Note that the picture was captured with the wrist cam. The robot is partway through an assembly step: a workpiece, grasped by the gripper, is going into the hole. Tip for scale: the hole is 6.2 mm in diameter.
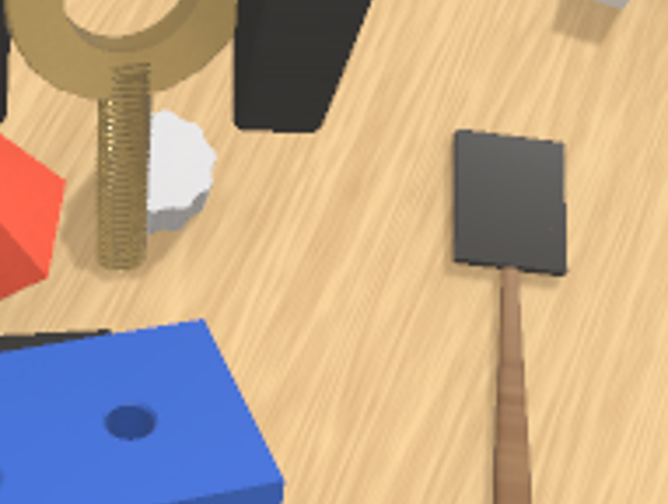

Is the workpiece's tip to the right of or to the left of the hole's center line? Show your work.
Tip at (120, 257), hole at (129, 419)
Gap along the axis ≈ 25.5 mm
Pushed straight in, it lands at (116, 417)
Its miss has a component of 12.8 px to the left
Scale that way ≈ 7.96 px/mm
Offset = 12.8 / 7.96 = 1.6 mm
Final answer: Left
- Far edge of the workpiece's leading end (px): (120, 242)
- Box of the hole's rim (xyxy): [104, 402, 153, 437]
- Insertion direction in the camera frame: [0.00, 0.81, 0.59]
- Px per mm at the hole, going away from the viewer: 5.6
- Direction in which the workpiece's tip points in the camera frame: [-0.01, 0.81, 0.59]
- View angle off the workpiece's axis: 52°
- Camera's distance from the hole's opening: 19.1 cm
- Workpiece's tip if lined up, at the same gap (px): (134, 259)
